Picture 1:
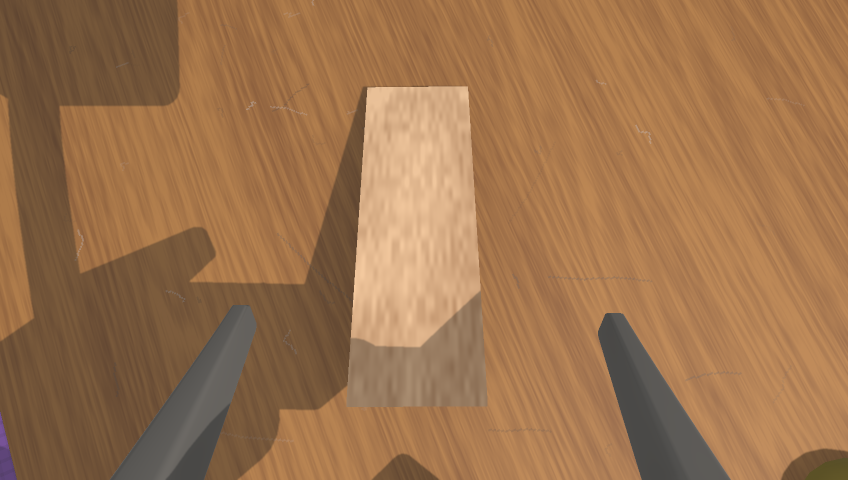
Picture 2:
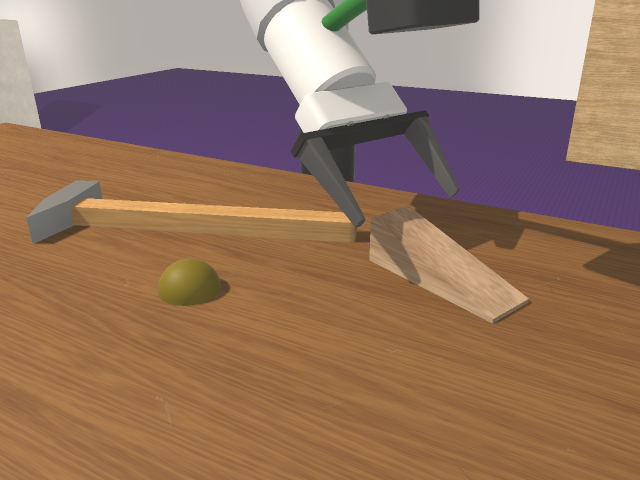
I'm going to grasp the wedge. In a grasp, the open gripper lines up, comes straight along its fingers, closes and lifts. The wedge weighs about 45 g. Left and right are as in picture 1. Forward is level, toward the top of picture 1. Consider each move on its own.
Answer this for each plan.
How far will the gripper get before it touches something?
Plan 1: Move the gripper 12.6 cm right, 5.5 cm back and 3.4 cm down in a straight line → About 3.6 cm
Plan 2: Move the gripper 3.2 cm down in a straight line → All the way
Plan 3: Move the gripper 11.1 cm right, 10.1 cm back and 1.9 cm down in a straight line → All the way
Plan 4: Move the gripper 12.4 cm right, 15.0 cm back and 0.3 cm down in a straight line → All the way
